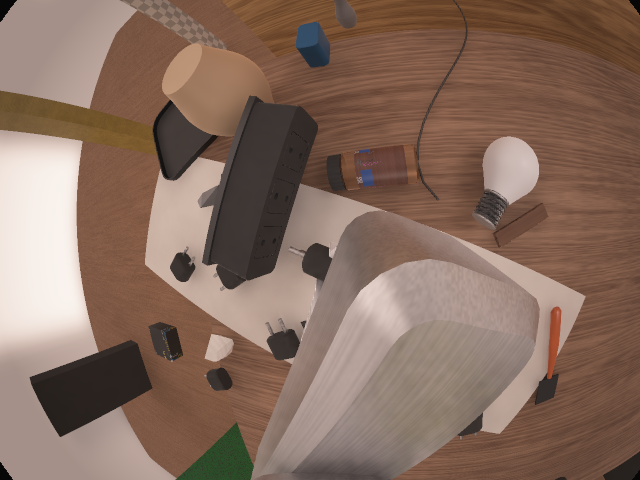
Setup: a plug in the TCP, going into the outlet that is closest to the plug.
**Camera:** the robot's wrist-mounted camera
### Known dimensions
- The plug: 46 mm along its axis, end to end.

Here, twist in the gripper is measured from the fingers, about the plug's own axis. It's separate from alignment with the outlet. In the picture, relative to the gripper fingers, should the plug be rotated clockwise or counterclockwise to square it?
It should be rotated counterclockwise.
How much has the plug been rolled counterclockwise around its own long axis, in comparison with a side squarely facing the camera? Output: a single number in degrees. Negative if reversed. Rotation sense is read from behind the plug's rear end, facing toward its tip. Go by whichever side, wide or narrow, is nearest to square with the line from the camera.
4
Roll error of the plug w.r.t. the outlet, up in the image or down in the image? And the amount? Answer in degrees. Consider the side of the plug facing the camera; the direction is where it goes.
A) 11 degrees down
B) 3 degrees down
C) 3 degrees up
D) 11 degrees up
D
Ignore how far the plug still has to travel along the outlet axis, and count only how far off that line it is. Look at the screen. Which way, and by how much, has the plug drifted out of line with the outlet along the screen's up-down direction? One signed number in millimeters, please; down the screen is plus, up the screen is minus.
-1.9 mm
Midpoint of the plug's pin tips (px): (295, 250)
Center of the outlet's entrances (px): (268, 241)
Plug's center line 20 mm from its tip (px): (315, 259)
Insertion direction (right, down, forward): [-0.90, -0.34, 0.28]
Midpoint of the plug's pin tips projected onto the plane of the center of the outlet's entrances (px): (269, 239)
